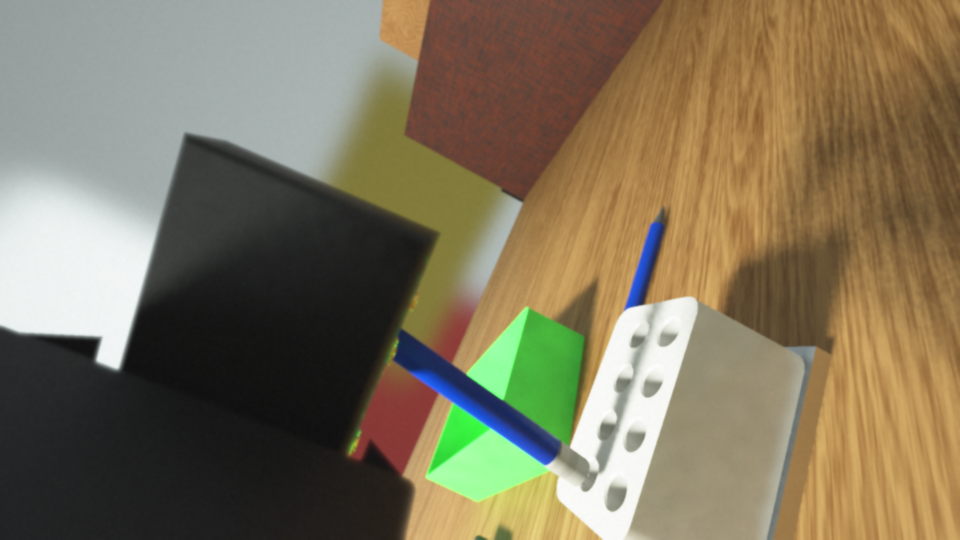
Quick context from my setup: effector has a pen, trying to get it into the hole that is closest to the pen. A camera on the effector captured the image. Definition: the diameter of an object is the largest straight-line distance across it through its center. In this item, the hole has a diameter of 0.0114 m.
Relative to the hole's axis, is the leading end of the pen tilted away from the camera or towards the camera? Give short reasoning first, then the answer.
Leading end at (581, 473)
50 mm back along its center line: (473, 397)
If it were straight, that would be at (461, 415)
The difference has a component of 1.9 px towards the camera
At about 0.57 px/mm, that's 1.9 / 0.57 = 3.3 mm
Its rear end leans asin(3.3 / 50) = 4° that way, so its leading end points away from the camera
Final answer: away
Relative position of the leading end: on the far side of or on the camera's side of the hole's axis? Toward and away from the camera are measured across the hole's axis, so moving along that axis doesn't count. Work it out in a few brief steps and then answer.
Leading end at (581, 473), hole at (588, 474)
Gap along the axis ≈ 5.5 mm
Pushed straight in, it lands at (594, 480)
Its miss has a component of 7.7 px towards the camera
Scale that way ≈ 1.43 px/mm
Offset = 7.7 / 1.43 = 5.4 mm
Final answer: camera's side
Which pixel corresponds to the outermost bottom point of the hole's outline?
(583, 489)
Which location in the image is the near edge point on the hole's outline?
(595, 478)
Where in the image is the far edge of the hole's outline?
(581, 471)
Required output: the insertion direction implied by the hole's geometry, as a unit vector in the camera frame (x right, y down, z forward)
[0.88, 0.46, 0.09]
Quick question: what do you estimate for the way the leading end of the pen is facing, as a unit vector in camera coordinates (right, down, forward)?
[0.80, 0.59, 0.10]
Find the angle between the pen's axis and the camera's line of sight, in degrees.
58
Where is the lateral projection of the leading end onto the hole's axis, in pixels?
(576, 468)
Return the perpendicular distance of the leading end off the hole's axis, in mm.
5.4
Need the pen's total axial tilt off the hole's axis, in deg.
9
